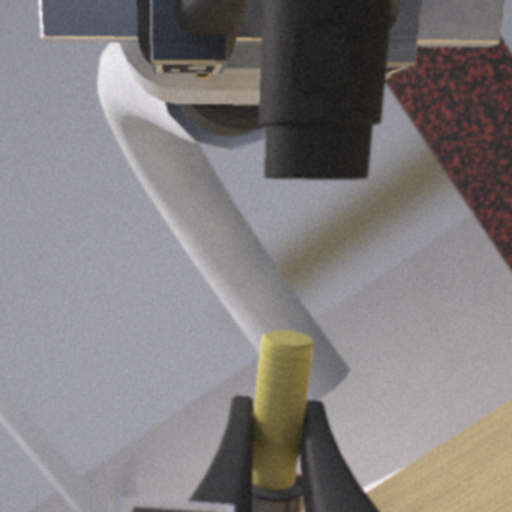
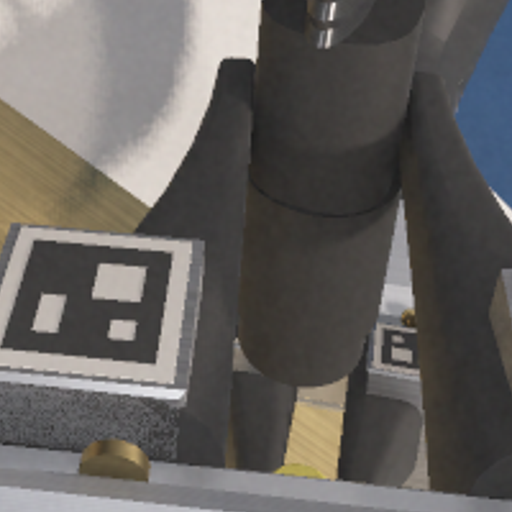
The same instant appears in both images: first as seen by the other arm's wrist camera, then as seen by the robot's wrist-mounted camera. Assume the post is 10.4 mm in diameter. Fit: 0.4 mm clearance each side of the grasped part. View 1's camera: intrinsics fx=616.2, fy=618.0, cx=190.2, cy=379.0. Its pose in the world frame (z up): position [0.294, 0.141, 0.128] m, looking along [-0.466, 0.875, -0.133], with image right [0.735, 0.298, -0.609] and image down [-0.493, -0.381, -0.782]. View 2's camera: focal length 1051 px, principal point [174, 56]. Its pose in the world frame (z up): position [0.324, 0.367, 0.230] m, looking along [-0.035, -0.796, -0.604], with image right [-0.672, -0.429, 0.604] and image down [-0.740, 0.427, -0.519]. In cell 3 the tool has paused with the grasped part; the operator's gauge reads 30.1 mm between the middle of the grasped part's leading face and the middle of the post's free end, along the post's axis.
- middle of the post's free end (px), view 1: [288, 337]
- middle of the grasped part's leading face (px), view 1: [315, 178]
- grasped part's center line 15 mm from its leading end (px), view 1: [321, 84]
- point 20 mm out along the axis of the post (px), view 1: [300, 234]
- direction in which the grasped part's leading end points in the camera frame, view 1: [0.00, 0.94, 0.33]
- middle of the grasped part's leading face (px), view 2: [300, 338]
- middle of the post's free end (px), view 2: [298, 488]
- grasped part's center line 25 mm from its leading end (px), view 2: [316, 207]
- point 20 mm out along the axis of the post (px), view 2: [304, 397]
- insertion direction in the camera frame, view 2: [0.02, 0.87, 0.49]
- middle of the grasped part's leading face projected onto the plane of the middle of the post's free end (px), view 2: [292, 478]
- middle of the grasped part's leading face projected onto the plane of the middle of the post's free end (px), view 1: [294, 340]

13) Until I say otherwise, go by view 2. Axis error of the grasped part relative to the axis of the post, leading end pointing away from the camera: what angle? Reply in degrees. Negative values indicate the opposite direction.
4

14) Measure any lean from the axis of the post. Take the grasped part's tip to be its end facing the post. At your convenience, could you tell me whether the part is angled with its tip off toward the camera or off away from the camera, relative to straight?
Away

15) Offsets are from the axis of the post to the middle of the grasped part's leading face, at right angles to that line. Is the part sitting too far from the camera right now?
Yes

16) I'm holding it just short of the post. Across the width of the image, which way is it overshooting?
To the left.

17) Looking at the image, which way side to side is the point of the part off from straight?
Left

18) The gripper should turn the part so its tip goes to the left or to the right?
So the tip goes to the right.
